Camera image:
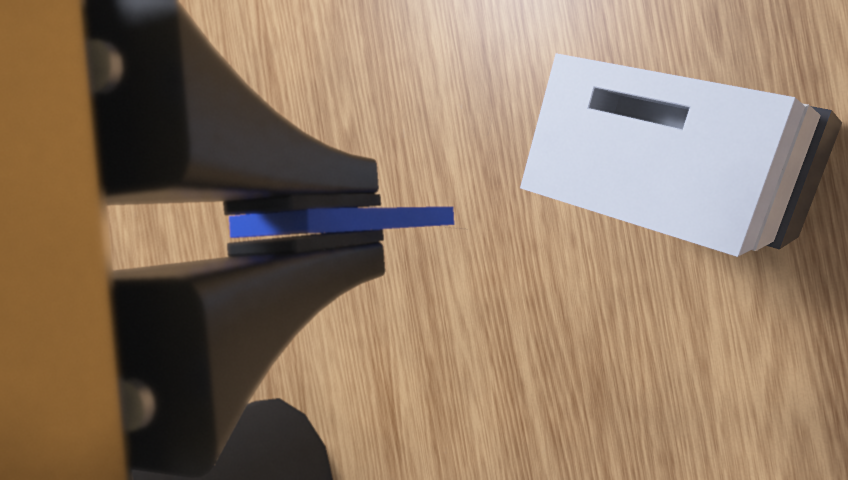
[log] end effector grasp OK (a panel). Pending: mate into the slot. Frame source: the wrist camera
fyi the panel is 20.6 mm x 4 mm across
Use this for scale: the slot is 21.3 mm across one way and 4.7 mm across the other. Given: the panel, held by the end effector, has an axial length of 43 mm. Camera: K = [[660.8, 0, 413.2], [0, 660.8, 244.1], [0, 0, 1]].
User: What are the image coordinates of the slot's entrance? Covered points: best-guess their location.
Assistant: (636, 107)
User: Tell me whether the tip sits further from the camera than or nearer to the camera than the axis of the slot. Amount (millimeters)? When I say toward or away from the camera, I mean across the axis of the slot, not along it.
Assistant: 39.4 mm further
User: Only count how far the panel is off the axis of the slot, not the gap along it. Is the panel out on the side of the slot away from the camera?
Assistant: Yes
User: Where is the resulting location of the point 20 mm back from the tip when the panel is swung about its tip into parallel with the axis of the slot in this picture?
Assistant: (358, 223)
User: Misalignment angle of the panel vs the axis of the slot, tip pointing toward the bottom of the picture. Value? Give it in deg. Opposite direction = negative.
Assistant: +1.3
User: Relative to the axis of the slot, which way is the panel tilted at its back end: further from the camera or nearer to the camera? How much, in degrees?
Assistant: 1.5 degrees further
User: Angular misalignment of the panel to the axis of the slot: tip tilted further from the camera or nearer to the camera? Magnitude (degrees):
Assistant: 1.5 degrees nearer
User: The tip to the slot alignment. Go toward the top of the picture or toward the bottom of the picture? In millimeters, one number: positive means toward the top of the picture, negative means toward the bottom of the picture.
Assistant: +26.2
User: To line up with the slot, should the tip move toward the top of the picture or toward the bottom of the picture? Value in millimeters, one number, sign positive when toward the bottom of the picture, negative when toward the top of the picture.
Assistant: -26.2
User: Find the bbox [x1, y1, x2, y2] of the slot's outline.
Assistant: [588, 87, 689, 129]
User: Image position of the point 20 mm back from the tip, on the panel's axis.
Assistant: (356, 220)
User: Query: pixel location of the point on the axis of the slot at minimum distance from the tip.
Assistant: (594, 95)
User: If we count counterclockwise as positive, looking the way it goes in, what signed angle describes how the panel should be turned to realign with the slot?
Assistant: -20.7°
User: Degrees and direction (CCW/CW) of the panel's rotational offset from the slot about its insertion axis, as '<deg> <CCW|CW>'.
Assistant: 20.7 CCW
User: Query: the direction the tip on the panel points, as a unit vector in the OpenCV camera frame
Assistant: [0.60, -0.06, 0.80]
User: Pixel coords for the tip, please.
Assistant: (416, 218)
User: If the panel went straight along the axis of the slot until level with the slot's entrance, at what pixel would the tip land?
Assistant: (473, 213)
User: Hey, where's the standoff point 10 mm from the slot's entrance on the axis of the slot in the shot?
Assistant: (621, 103)
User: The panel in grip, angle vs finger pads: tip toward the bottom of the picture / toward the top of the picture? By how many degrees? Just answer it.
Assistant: 1.5 degrees down
